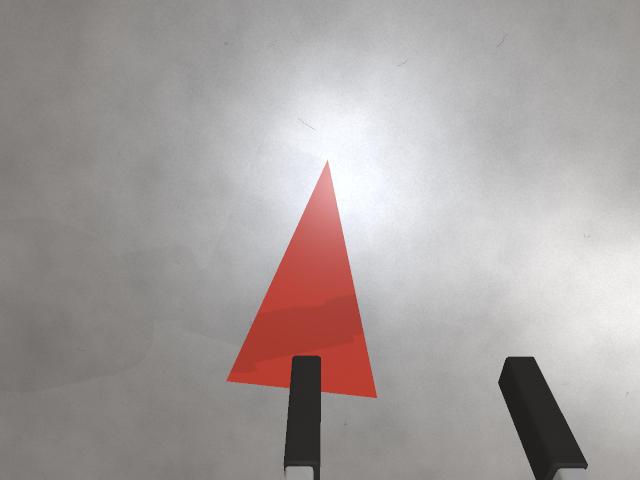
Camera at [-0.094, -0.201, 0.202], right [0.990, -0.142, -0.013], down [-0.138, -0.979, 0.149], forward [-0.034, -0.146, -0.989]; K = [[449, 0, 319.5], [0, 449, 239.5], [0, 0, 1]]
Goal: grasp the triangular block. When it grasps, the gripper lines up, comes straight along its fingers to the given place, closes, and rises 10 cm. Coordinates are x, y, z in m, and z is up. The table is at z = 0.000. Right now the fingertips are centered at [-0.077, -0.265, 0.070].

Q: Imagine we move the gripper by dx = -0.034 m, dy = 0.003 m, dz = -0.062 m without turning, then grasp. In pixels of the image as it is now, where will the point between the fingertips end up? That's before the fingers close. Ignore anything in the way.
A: [308, 312]

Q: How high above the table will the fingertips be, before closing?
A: 0.007 m

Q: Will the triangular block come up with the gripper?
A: No
